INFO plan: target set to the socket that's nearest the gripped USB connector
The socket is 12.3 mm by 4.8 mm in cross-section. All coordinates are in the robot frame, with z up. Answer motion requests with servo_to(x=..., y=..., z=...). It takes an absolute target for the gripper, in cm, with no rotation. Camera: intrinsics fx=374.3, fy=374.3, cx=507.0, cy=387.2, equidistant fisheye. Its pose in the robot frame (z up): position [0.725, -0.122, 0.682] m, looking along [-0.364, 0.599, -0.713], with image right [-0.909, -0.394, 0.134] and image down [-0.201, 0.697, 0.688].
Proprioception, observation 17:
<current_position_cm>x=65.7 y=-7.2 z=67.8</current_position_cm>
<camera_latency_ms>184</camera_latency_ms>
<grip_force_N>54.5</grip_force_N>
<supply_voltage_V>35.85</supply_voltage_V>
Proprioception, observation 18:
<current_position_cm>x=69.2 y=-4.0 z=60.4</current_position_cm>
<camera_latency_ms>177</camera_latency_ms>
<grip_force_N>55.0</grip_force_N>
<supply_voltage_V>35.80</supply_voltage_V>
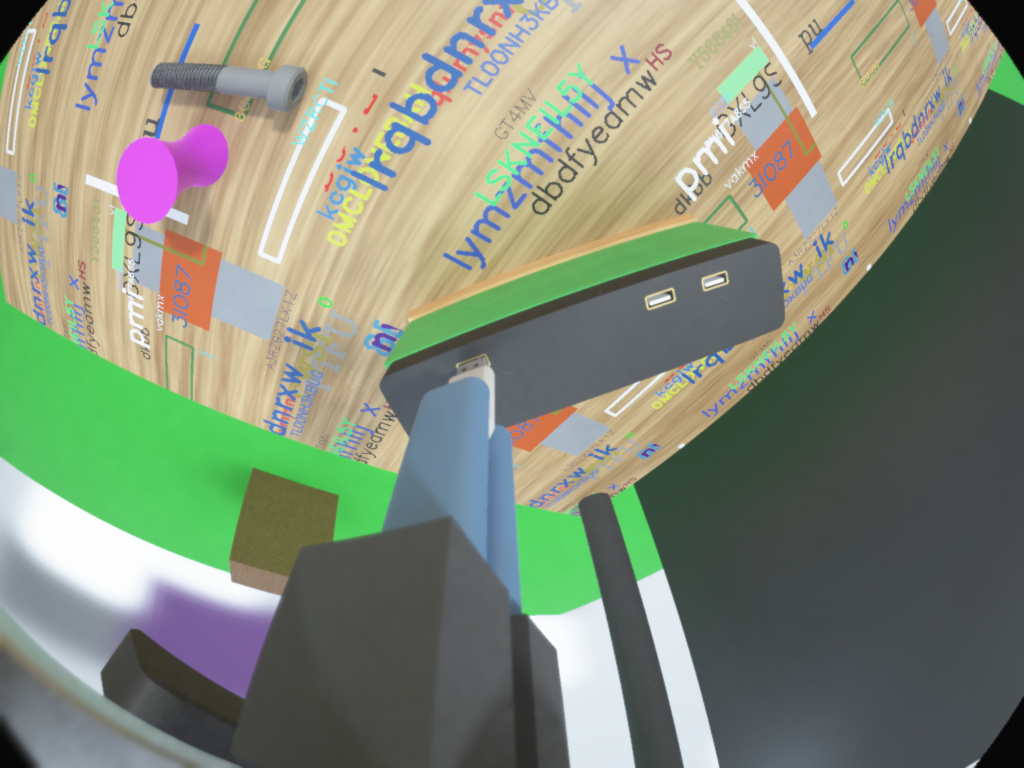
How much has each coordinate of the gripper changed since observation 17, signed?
x=3.5 y=3.2 z=-7.4
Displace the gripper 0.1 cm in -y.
servo_to(x=69.2, y=-4.1, z=60.4)
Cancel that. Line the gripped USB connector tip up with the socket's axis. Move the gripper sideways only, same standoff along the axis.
servo_to(x=69.2, y=-4.0, z=60.4)
